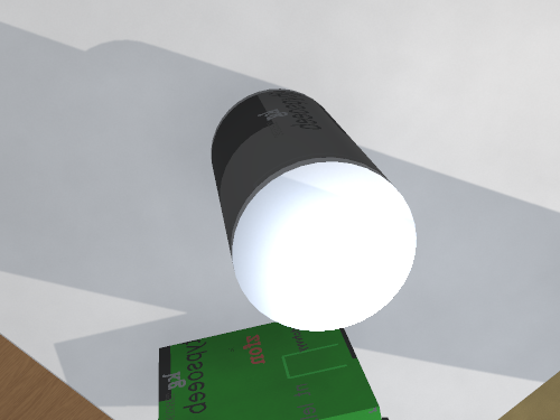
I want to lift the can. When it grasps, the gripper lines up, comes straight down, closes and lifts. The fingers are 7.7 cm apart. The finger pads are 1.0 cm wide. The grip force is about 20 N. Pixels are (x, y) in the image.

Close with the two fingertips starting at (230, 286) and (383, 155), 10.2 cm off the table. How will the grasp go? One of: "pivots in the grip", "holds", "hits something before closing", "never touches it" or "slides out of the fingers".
holds
